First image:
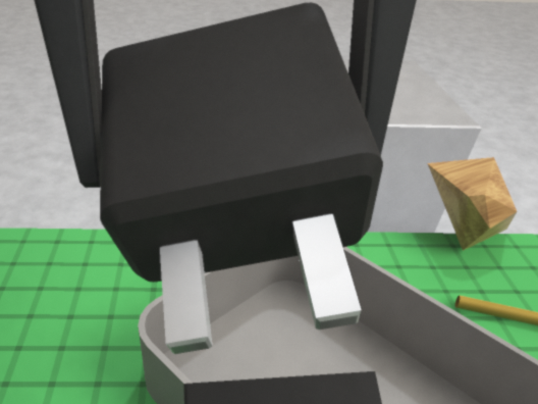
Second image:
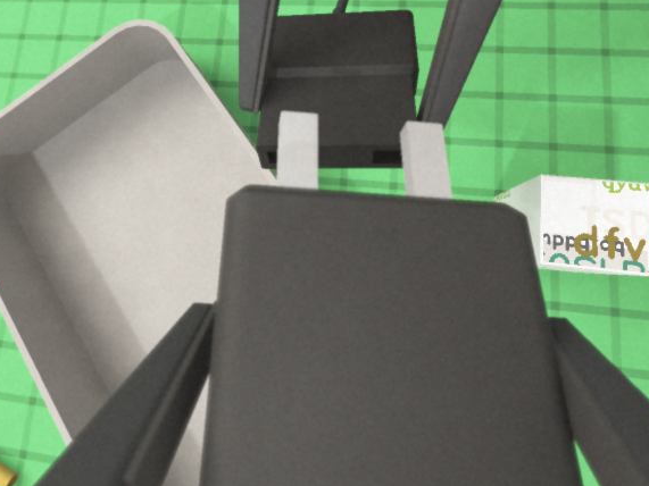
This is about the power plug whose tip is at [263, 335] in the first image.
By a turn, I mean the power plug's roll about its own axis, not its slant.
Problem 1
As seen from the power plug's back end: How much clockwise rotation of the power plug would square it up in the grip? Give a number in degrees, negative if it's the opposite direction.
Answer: -13
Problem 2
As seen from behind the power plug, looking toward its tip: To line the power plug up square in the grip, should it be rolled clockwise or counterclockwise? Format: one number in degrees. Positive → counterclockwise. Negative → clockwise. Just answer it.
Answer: 13
